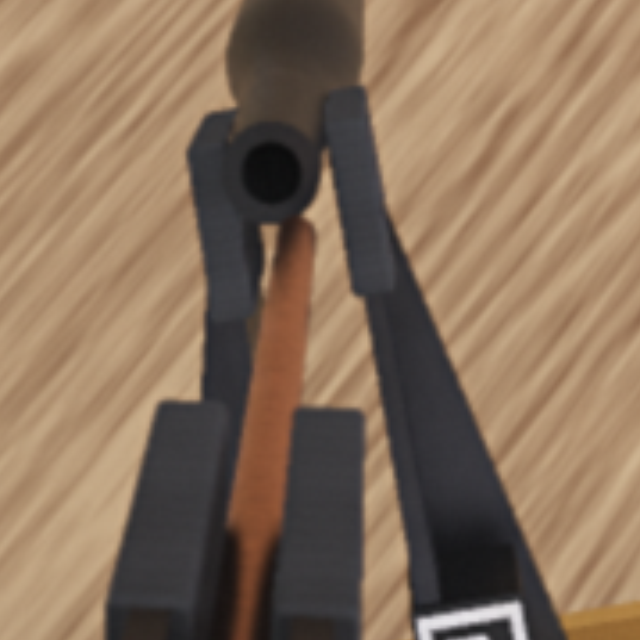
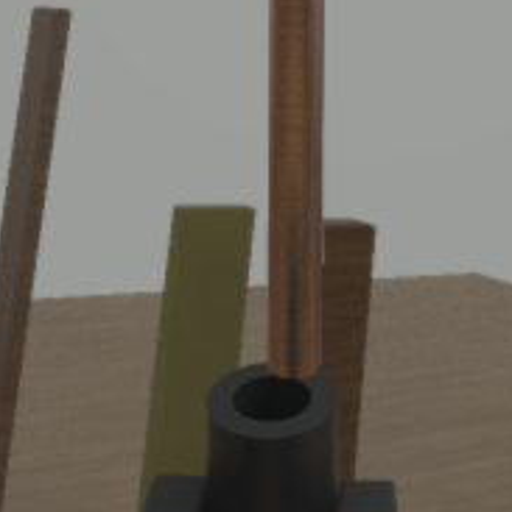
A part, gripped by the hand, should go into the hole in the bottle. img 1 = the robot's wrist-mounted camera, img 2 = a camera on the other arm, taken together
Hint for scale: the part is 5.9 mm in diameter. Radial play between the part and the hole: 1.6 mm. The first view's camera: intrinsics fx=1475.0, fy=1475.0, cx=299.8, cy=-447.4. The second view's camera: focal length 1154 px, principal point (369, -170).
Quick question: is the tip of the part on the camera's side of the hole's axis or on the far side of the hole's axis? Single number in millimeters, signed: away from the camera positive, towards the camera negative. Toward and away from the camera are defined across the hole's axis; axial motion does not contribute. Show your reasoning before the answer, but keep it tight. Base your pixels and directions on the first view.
The first view: tip at (296, 236), hole at (271, 173)
The second view: tip at (294, 363), hole at (272, 397)
Let g be the gap along the axis, d the offset away from the first view's camera, and s the offset to the right in the first view
s ≈ 5.1 mm
In the first view it looks 7.4 mm out along the axis: 0.31 g + 0.95 d - 0.03 s = 7.4
In the second view it looks 3.3 mm out along the axis: 0.85 g - 0.47 d - 0.22 s = 3.3
Solving: g = 8.1 mm, d = 5.3 mm
Answer: 5.3
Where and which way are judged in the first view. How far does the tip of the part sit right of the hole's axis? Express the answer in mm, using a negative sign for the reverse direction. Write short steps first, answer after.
Tip at (296, 236), hole at (271, 173)
Gap along the axis ≈ 8.1 mm
Pushed straight in, it lands at (299, 216)
Its miss has a component of 34.7 px right
Scale that way ≈ 6.78 px/mm
Offset = 34.7 / 6.78 = 5.1 mm
Answer: 5.1
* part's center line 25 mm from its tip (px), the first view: (287, 310)
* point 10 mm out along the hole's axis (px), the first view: (266, 196)
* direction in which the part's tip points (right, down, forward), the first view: [0.05, 0.09, 0.99]
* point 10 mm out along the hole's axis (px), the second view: (272, 315)
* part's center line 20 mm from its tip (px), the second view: (295, 186)
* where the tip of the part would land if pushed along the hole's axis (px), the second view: (293, 434)
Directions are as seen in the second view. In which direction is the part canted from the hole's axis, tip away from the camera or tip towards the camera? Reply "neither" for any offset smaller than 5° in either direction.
neither
